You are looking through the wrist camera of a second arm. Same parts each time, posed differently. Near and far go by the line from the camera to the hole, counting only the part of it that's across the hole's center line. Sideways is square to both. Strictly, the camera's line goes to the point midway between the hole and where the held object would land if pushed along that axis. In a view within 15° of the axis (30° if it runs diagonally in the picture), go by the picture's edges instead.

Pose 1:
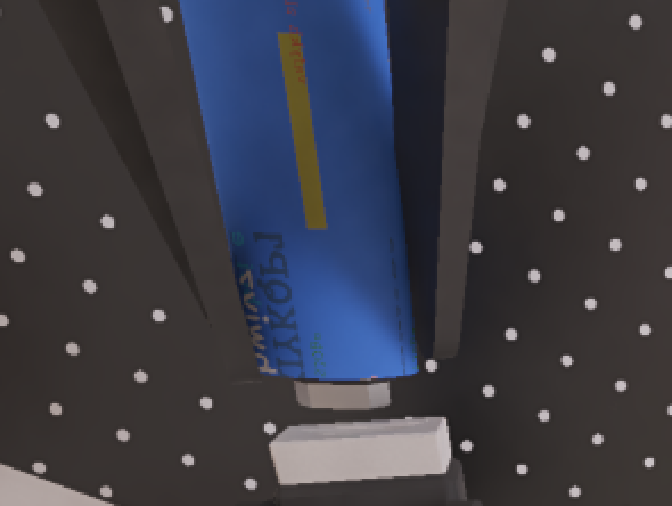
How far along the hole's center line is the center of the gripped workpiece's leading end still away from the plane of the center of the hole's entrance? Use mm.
4 mm

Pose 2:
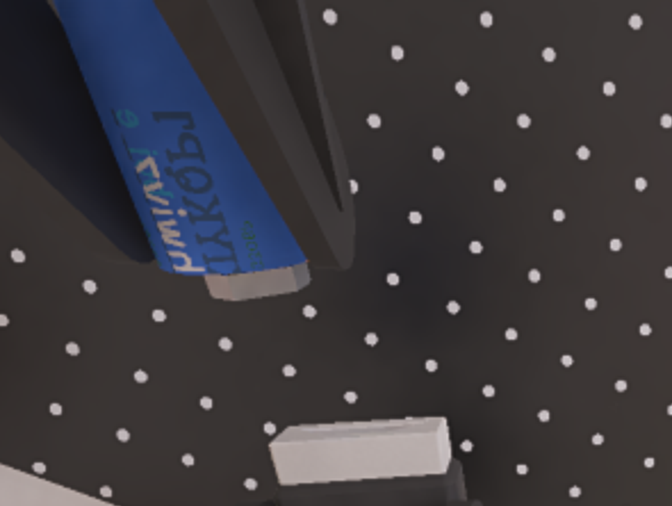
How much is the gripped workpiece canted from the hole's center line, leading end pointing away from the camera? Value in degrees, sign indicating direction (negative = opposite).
18
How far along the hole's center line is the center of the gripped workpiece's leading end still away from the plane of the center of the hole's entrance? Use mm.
22 mm
